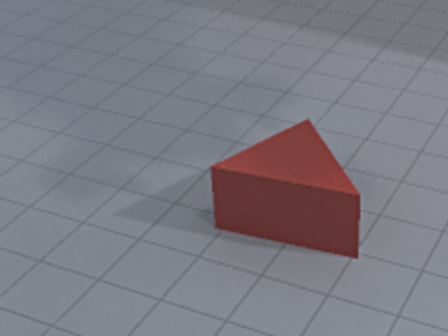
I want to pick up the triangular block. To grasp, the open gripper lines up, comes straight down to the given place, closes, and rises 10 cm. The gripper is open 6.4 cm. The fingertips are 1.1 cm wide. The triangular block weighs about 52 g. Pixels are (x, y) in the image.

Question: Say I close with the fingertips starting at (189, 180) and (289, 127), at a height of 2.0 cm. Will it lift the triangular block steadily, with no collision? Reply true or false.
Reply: false
